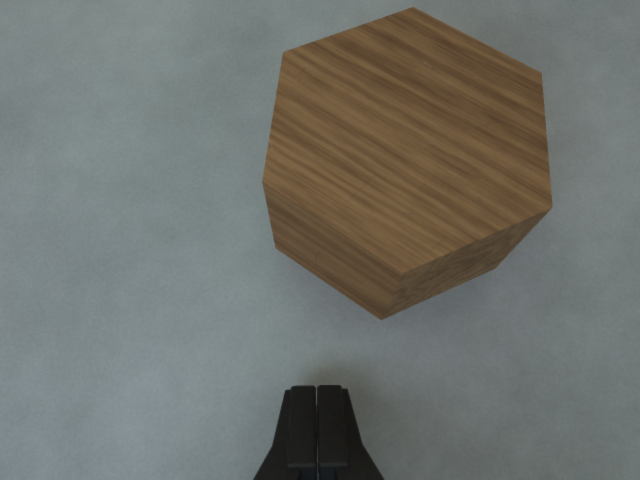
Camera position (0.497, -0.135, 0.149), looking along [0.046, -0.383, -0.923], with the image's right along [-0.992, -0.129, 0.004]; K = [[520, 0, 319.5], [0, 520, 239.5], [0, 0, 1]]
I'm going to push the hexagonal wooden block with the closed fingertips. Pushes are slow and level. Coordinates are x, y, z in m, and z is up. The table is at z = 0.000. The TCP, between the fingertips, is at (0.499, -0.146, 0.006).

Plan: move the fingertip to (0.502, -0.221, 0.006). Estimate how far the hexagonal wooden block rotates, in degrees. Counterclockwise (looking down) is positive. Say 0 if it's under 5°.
-28

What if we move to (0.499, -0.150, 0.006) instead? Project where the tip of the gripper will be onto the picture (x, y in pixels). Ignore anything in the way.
(318, 396)

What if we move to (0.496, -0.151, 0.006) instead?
(331, 395)
